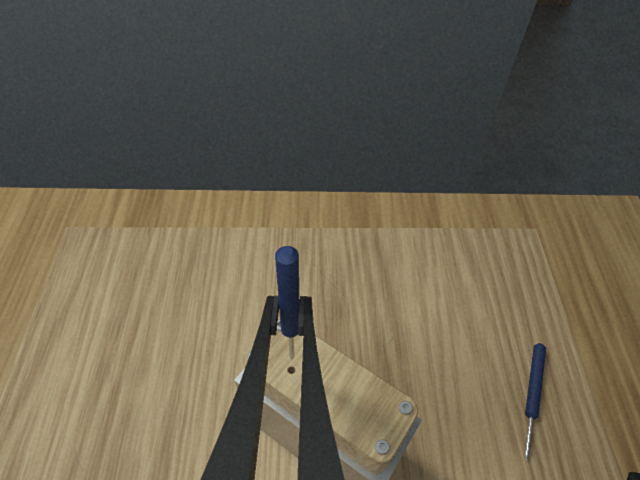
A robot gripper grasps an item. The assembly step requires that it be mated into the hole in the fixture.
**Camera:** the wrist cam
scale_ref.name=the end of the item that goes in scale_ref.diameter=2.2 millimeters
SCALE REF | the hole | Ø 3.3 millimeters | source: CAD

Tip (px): (292, 359)
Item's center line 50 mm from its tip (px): (288, 292)
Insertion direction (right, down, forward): [-0.02, 0.60, 0.80]
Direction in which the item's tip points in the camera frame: [-0.02, 0.64, 0.77]
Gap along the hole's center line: 11.2 mm
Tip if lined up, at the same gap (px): (290, 359)
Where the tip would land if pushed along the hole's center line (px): (292, 370)

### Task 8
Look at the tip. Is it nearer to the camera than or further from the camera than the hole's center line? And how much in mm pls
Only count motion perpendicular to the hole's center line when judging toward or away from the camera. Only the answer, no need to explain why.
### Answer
Nearer, 0.2 mm

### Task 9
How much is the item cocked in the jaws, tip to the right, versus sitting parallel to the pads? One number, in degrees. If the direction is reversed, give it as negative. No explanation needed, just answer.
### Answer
0

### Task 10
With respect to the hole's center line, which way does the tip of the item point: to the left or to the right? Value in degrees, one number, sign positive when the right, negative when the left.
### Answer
0

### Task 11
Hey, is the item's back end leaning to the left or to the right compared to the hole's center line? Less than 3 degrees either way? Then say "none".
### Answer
none

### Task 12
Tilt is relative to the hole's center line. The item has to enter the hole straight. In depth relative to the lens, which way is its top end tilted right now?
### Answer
Away from the lens

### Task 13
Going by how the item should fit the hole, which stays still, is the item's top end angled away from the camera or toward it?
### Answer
The top end is angled 3 degrees away from the camera.
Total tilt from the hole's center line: 3 degrees
